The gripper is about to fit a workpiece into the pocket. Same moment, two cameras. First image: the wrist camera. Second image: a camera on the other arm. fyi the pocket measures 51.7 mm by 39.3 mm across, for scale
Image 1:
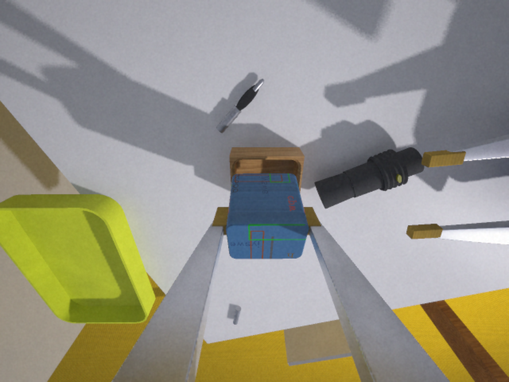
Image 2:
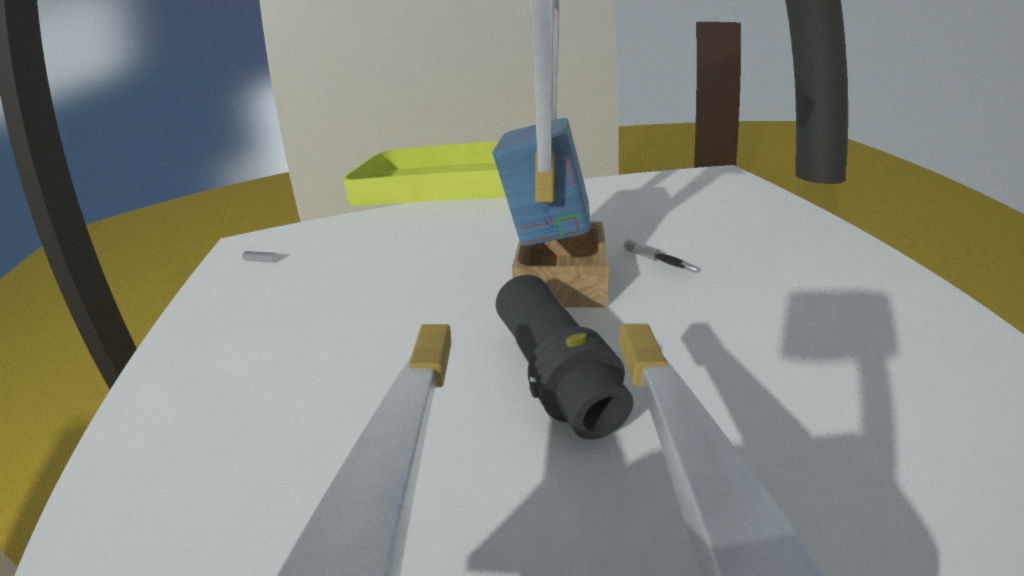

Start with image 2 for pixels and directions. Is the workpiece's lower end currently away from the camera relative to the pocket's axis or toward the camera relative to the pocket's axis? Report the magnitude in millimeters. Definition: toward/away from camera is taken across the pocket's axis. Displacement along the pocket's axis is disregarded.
Away, 2.6 mm
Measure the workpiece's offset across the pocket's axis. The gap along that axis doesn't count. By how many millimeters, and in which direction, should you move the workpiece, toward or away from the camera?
2.6 mm toward the camera
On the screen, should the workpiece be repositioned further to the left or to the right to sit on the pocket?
It should be repositioned further to the right.
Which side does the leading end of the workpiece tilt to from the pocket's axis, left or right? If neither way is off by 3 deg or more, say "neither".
Right
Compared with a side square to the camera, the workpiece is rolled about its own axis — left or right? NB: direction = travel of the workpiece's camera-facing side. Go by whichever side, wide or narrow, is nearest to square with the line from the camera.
Left
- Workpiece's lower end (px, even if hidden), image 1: (263, 191)
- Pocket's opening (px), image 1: (266, 182)
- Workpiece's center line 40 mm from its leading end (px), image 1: (265, 231)
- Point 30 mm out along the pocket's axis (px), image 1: (268, 201)
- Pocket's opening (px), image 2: (561, 242)
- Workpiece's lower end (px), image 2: (556, 222)
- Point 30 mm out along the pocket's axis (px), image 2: (559, 188)
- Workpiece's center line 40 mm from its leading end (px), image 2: (537, 150)
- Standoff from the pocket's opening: 10.7 mm
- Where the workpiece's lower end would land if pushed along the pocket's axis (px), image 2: (557, 240)
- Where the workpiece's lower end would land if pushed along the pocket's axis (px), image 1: (263, 185)
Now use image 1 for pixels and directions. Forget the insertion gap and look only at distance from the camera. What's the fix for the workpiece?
Move it toward the camera.
